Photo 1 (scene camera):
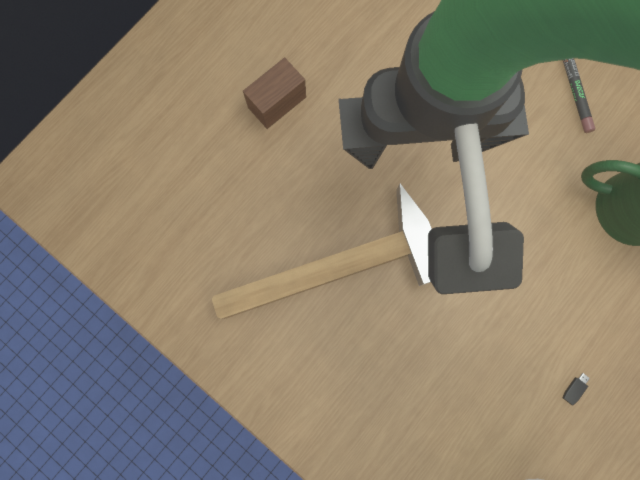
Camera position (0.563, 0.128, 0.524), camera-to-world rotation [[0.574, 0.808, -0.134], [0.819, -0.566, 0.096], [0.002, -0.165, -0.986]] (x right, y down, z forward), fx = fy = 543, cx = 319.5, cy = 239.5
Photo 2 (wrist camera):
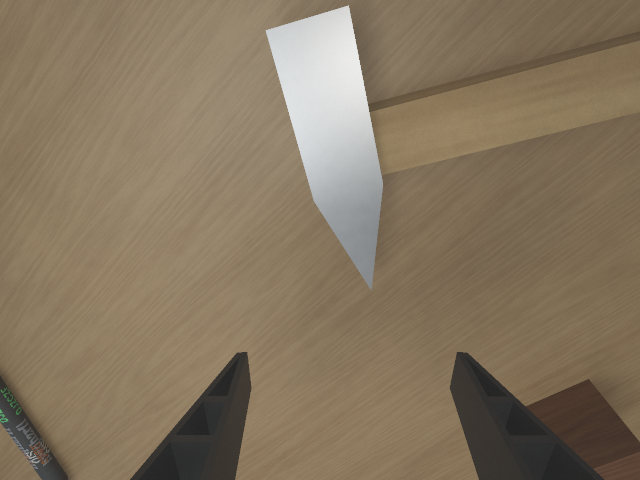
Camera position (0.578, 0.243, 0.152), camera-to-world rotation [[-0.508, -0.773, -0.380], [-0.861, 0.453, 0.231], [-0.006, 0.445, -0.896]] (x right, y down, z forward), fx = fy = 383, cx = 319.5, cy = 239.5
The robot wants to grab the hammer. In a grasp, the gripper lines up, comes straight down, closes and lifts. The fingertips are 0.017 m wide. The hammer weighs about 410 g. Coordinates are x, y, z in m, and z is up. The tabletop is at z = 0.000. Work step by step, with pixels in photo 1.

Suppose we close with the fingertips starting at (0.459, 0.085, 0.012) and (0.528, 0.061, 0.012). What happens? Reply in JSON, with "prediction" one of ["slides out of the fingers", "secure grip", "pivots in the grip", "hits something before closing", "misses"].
Open fingertips: (218, 265) and (237, 340)
Their height above the table: 0.012 m
Way in: clear.
The fingers overlap it by 0.007 m from their tips.
Width at the pads: 0.022 m
Once gripped, the pads press on it head-on.
Weight: about 410 g
Center of mass: (406, 246), 0.178 m horizontally from the middle of where it's gripped
That's more twist than the pads can resist.
Answer: {"prediction": "pivots in the grip"}
